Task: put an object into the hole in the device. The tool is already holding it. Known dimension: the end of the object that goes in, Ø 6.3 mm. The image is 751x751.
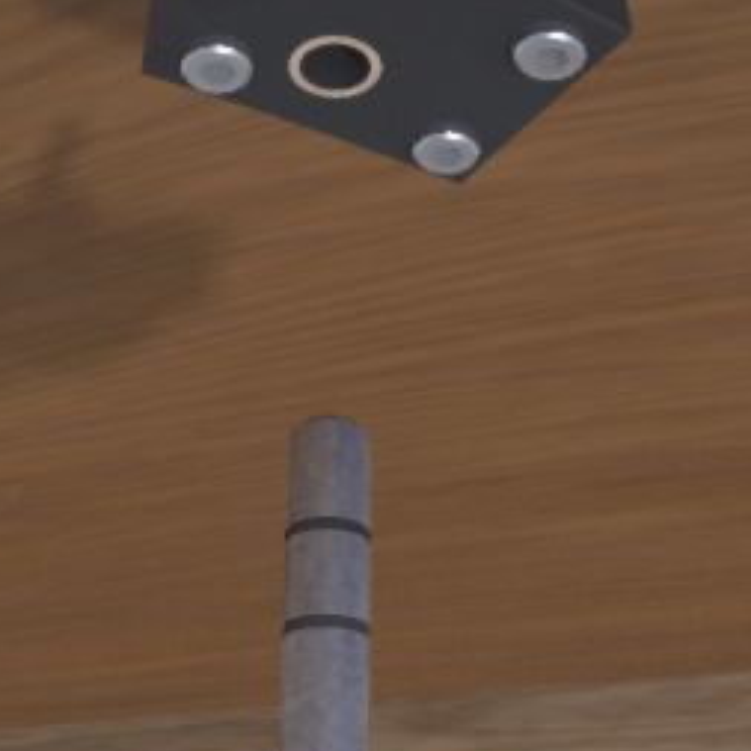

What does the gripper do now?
It's lined up and straight, so push it straight in.
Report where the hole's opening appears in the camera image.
[335, 67]
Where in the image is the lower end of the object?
[329, 427]
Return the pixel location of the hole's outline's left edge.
[298, 66]
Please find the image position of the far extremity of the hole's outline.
[334, 90]
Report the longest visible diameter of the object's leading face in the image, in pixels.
57
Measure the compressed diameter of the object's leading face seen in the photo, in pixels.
26
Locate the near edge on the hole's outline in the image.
[335, 42]
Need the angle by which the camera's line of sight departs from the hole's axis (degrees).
46
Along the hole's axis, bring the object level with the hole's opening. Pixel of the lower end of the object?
[335, 67]
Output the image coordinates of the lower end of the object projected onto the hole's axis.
[329, 427]
